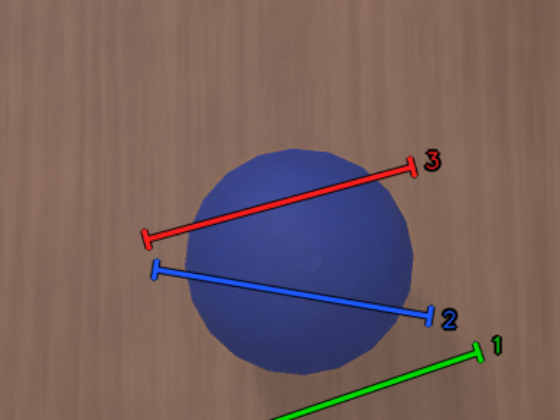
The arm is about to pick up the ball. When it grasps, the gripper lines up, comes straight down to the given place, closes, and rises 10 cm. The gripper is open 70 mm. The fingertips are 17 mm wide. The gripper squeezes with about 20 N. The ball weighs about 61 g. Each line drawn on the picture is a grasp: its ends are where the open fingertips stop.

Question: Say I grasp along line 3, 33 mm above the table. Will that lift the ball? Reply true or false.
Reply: true
